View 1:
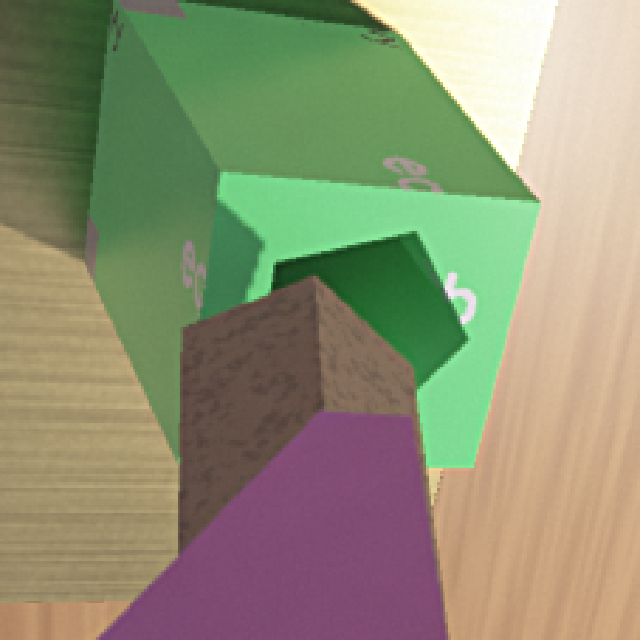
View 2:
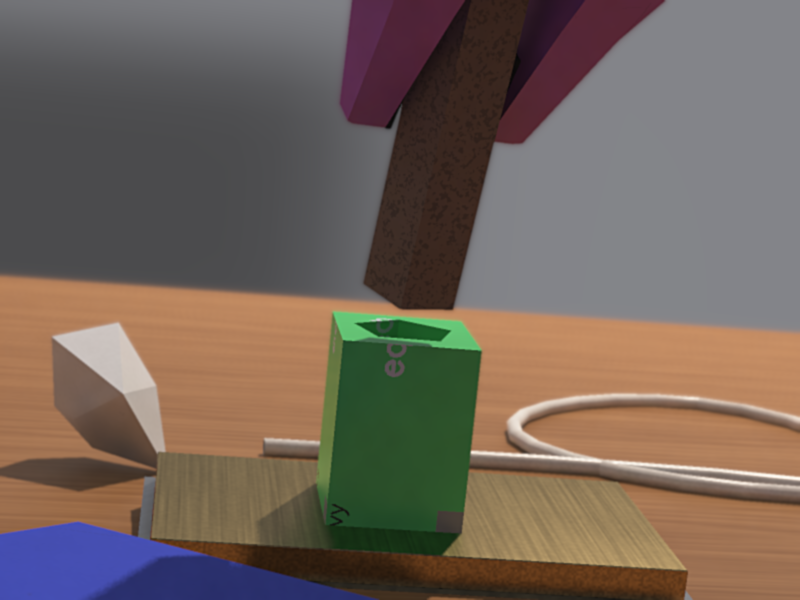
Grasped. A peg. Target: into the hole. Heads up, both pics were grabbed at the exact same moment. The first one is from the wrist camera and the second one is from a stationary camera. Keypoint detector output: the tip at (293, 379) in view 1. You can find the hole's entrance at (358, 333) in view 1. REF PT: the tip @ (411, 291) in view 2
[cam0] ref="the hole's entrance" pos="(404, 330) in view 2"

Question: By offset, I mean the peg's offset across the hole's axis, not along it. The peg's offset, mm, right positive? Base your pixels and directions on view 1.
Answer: -5.2 mm
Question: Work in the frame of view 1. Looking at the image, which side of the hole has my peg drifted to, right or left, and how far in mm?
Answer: Left, 5.2 mm
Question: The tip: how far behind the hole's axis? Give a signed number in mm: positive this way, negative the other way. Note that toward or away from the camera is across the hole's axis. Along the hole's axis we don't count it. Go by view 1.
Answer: -4.6
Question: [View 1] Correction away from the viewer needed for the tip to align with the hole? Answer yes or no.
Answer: yes
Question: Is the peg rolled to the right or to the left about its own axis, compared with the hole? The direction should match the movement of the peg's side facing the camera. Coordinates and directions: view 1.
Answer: left
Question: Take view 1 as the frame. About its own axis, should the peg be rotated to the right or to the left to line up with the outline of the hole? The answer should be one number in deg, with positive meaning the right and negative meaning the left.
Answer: 18.5
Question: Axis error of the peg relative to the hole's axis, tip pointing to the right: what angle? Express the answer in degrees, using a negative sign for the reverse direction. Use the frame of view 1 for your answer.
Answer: 14.2
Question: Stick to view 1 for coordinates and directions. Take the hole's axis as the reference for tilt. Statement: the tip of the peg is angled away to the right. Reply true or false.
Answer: true
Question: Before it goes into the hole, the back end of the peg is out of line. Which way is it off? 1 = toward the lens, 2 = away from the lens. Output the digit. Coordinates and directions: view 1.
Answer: 1
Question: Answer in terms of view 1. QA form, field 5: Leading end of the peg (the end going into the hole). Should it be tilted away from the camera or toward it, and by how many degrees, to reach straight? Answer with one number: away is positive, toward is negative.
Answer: -4.8°
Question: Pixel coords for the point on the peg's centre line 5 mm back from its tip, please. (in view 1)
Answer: (296, 424)
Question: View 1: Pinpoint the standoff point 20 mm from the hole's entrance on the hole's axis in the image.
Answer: (460, 495)
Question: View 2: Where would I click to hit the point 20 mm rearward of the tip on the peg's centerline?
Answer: (439, 171)
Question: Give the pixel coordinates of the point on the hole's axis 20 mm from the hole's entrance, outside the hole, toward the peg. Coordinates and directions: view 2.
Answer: (417, 204)
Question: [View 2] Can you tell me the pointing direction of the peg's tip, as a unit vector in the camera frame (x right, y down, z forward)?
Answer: [-0.20, 0.89, 0.40]
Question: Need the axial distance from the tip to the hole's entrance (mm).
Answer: 7.5
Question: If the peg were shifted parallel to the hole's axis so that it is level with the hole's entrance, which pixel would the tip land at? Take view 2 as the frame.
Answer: (406, 339)
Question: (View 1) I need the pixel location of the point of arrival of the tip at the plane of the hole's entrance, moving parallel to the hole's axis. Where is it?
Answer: (260, 321)
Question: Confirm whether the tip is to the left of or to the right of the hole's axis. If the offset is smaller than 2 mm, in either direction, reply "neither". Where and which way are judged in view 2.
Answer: neither
